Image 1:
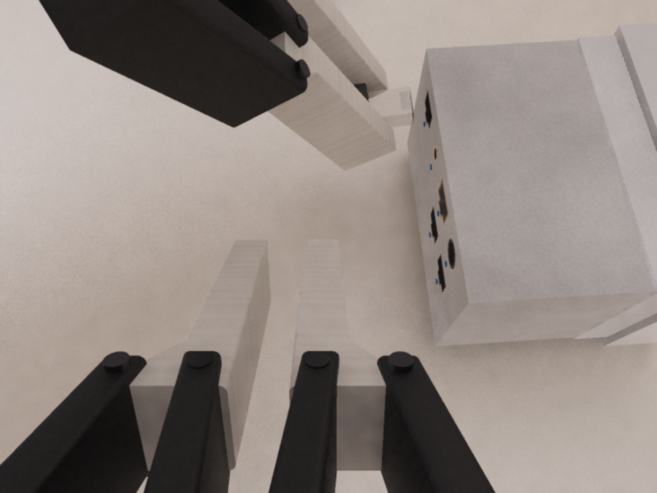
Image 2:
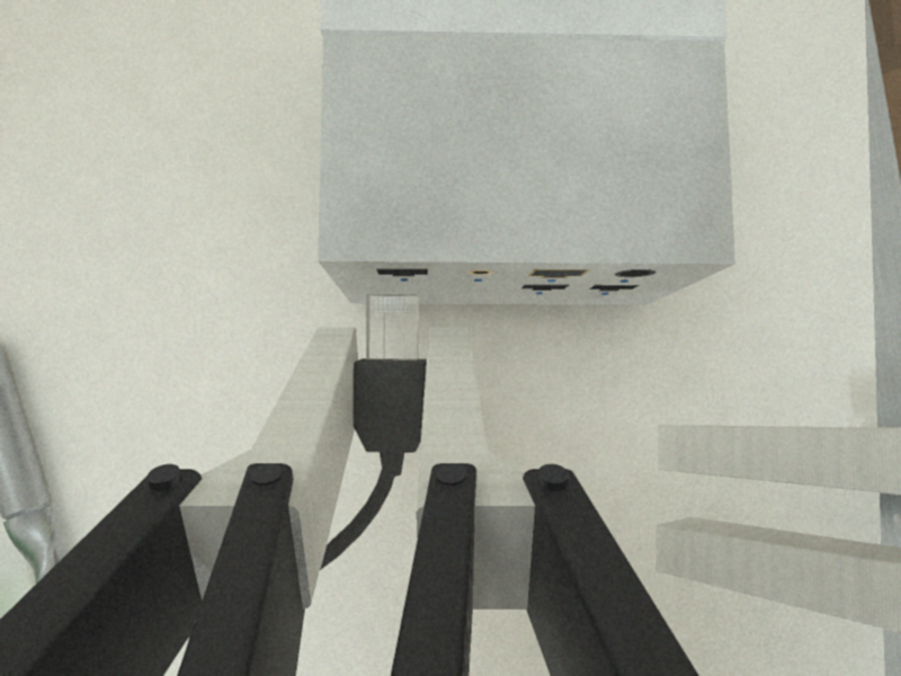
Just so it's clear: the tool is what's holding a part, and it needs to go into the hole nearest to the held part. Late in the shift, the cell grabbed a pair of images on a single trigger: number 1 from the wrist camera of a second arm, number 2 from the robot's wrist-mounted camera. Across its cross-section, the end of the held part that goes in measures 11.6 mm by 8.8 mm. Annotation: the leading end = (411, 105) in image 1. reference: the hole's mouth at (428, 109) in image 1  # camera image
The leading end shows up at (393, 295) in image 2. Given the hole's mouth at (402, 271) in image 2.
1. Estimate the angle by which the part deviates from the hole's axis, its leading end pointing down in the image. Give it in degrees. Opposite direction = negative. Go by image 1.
-4.3
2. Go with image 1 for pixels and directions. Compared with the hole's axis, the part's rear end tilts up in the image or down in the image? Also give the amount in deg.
4.3 deg down
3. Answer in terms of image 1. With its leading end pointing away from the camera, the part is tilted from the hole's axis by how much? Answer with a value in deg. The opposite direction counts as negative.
-6.1
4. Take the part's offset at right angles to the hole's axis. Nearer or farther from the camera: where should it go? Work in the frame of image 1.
nearer
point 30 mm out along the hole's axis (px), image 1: (342, 114)
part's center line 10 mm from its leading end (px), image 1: (383, 109)
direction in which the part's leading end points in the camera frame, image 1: [0.99, -0.11, -0.11]
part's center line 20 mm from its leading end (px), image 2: (392, 381)
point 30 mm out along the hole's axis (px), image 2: (401, 401)
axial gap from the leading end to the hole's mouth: 5.5 mm
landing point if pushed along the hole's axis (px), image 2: (393, 271)
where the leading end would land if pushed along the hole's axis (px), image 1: (427, 104)
